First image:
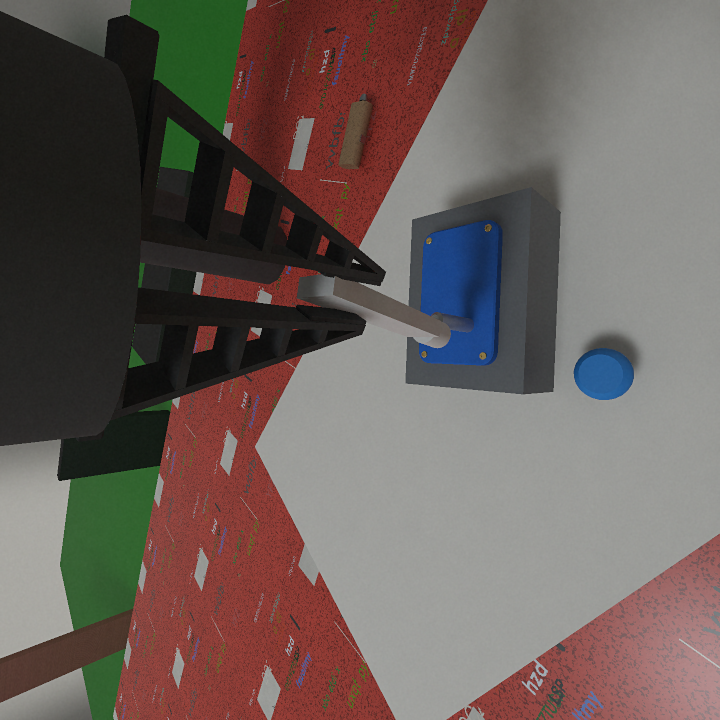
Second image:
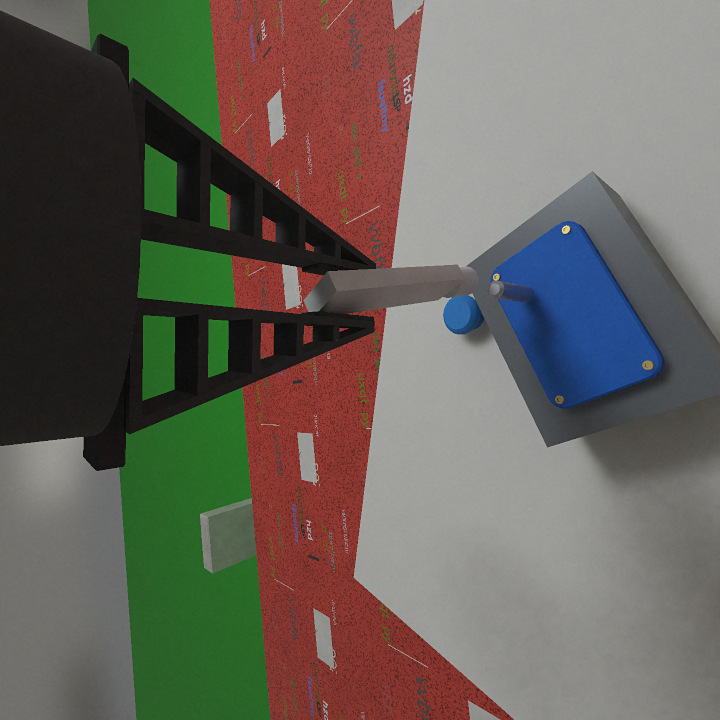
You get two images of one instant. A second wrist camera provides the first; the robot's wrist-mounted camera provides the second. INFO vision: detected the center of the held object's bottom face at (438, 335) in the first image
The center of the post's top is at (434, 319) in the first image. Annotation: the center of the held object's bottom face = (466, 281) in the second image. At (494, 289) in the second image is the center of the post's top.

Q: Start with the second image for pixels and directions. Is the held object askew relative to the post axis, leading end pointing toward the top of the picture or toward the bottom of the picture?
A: up

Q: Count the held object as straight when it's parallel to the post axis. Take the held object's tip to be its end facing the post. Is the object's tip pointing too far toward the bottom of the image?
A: No

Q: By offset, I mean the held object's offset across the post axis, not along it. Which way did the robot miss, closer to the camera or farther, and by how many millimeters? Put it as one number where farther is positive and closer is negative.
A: +11.3 mm

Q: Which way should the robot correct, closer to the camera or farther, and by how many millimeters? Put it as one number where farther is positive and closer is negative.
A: -11.3 mm

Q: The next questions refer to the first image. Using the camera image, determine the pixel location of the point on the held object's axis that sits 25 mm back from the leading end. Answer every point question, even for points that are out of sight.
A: (412, 324)

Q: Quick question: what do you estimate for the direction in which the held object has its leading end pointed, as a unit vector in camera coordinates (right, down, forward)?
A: [0.63, 0.15, 0.76]

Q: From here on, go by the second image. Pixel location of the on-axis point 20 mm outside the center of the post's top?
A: (471, 285)

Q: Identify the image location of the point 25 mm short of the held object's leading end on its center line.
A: (433, 284)

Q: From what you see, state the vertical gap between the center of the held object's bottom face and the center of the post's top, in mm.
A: 6.8

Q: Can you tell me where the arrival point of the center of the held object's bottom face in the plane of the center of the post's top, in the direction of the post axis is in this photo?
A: (473, 282)

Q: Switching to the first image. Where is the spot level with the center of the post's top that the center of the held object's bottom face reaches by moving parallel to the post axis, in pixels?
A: (446, 336)

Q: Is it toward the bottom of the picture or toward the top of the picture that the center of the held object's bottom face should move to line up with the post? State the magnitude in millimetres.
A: 7.5 mm up

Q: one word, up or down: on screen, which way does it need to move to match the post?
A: up
